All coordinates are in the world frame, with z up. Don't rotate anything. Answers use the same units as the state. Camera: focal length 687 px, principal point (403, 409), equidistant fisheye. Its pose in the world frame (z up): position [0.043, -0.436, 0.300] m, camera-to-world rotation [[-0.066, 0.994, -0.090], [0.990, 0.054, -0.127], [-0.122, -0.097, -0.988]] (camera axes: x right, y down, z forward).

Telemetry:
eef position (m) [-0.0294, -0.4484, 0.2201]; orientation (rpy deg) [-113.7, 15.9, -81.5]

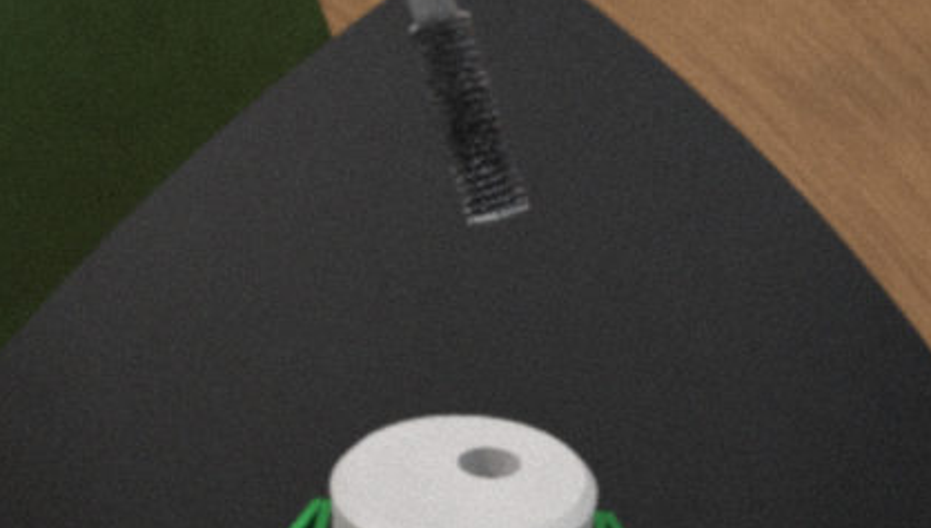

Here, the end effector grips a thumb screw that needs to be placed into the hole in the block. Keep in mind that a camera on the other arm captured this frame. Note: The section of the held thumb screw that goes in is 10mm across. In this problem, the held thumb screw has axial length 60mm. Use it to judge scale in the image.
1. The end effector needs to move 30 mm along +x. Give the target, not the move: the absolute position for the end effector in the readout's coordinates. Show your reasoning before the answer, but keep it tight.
Now at [-0.0294, -0.4484, 0.2201]
Move by [0.0300, 0.0000, 0.0000]
x: -0.0294 + 0.0300 = 0.0006
y: -0.4484 + 0.0000 = -0.4484
z: 0.2201 + 0.0000 = 0.2201
So: [0.0006, -0.4484, 0.2201]
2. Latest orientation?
[-113.7, 15.9, -81.5]
